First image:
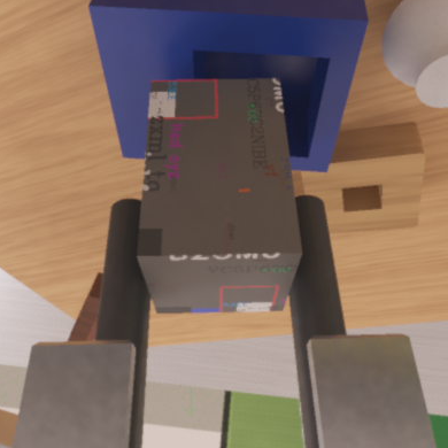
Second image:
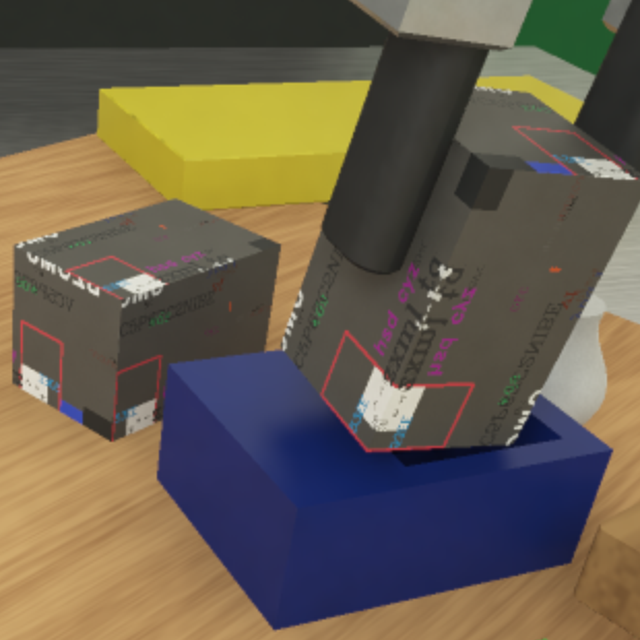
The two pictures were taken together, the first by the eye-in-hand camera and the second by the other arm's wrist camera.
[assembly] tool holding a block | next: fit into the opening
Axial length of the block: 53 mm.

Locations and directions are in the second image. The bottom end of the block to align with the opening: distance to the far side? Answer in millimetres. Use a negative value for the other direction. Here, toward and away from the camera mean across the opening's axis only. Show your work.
The second image: tip at (394, 395), opening at (432, 405)
The first image: tip at (215, 124), opening at (256, 109)
Let g be the gap along the axis, d the offset away from the second image's camera, and s the offset to the right in the second image
s ≈ -7.6 mm
In the second image it looks 0.4 mm out along the axis: 0.89 g + 0.45 d + 0.01 s = 0.4
In the first image it looks 5.1 mm out along the axis: 0.62 g - 0.6 d + 0.51 s = 5.1
Solving: g = 5.3 mm, d = -9.5 mm
Answer: 9.5

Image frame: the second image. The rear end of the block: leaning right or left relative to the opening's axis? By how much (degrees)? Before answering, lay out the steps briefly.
Tip at (394, 395)
50 mm back along its center line: (503, 146)
If it were straight, that would be at (456, 133)
The difference has a component of 48.4 px right
At about 5.99 px/mm, that's 48.4 / 5.99 = 8.1 mm
Its rear end leans asin(8.1 / 50) = 9° that way, so its tip points left
Answer: 9° right

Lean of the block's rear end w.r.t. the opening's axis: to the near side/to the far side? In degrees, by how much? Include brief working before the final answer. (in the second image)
If it were straight, the block would be seen about 63° from end-on
It's seen about 63° from end-on
Its rear end leans 63 - 63 = 0°
Answer: 0°
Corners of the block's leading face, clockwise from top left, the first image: (151, 80), (279, 78), (267, 159), (164, 161)
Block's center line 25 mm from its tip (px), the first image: (217, 191)
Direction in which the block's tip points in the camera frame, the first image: [-0.02, -0.85, 0.52]
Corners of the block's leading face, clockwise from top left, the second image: (279, 346), (419, 346), (512, 444), (366, 452)
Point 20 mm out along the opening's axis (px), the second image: (456, 313)
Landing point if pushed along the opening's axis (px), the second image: (389, 418)
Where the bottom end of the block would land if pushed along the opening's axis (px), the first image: (217, 112)
